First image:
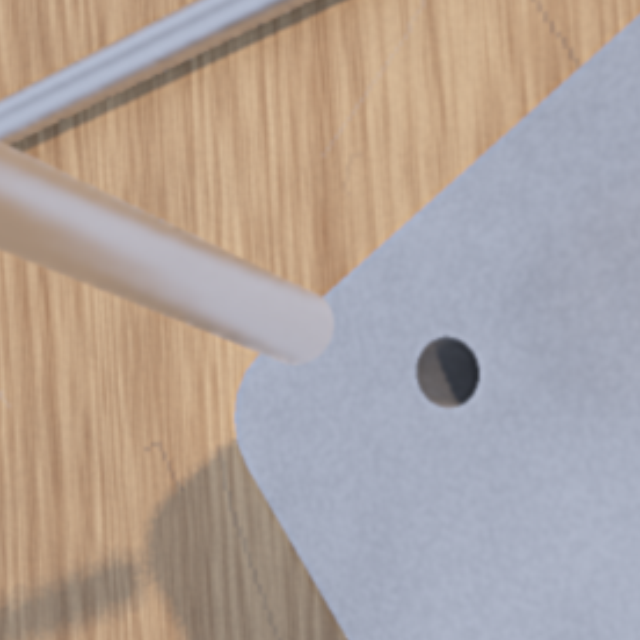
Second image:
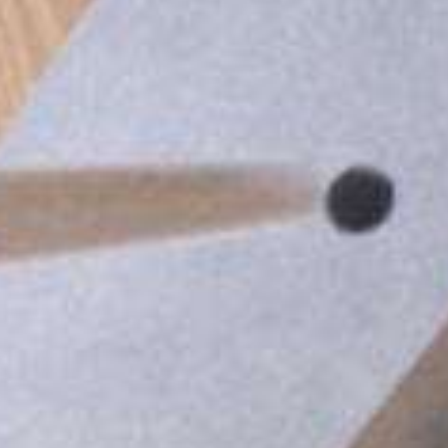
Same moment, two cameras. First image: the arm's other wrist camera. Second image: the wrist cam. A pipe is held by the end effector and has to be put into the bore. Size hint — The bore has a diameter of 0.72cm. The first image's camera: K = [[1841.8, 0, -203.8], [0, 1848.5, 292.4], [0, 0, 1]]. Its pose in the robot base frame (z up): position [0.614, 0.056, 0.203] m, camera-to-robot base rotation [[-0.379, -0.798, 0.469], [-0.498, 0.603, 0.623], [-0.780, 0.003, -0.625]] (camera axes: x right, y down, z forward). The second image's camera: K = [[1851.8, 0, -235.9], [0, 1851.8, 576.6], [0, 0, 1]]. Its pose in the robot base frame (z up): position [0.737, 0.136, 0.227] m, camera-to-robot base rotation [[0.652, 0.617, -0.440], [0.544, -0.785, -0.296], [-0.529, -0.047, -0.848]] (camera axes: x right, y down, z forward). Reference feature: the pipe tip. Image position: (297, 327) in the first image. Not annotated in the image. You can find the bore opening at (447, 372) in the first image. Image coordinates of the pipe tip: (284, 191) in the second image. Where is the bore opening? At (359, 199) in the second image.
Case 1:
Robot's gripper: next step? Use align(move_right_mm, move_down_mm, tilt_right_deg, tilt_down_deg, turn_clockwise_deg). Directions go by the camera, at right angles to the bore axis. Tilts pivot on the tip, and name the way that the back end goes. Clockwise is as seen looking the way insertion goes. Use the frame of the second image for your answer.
align(0.1, -5.1, 8, -14, 0)
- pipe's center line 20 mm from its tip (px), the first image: (195, 282)
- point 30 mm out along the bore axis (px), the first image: (261, 382)
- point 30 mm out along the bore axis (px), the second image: (272, 125)
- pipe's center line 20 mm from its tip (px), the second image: (181, 201)
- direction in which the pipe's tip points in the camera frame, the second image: [0.63, -0.20, 0.75]
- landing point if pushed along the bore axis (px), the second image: (359, 248)
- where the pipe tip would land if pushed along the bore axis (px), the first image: (458, 323)

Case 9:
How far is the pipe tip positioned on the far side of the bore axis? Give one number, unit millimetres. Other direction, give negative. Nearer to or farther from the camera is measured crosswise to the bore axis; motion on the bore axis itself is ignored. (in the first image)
-1.5

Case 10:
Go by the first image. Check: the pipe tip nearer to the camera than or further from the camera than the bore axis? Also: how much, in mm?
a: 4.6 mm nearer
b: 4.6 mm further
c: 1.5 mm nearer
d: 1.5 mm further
c
